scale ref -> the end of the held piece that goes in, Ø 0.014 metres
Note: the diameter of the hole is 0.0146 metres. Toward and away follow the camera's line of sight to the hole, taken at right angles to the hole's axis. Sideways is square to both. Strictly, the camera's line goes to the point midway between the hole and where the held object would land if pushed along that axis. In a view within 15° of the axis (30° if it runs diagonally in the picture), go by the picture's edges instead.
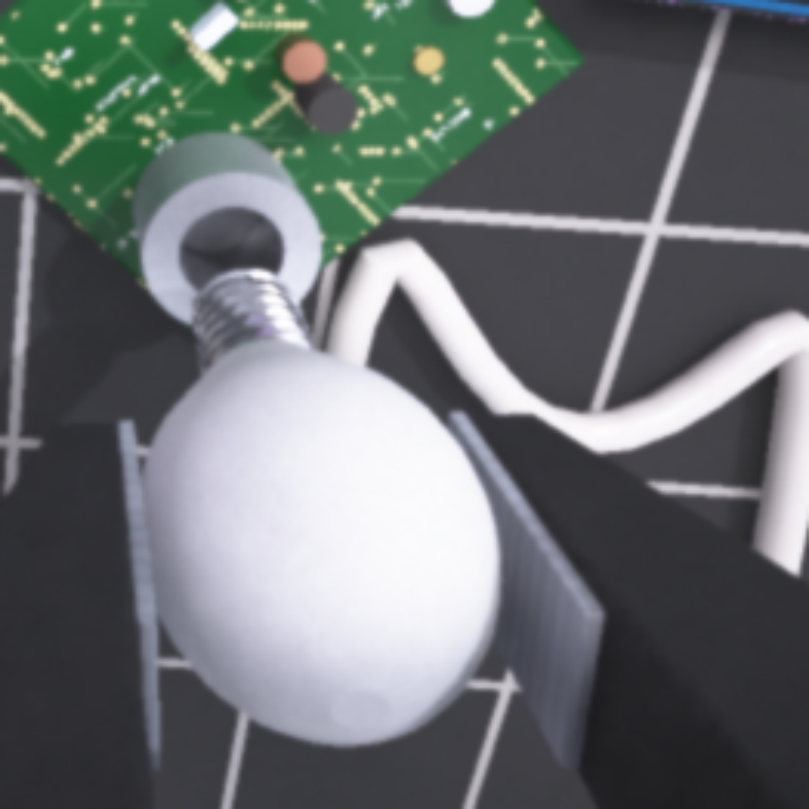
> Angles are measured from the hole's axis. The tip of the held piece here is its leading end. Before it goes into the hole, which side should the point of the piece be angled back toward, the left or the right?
It should be angled back toward the left.

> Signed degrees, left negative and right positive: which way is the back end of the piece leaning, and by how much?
-3°

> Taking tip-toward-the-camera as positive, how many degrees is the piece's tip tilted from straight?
4 degrees

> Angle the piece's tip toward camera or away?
away

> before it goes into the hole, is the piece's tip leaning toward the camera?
yes

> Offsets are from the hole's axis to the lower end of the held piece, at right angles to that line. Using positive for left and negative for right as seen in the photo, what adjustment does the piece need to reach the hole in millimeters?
-1.2 mm

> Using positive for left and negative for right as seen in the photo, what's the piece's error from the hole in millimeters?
+1.2 mm

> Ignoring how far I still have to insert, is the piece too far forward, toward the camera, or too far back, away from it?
It's too far back.
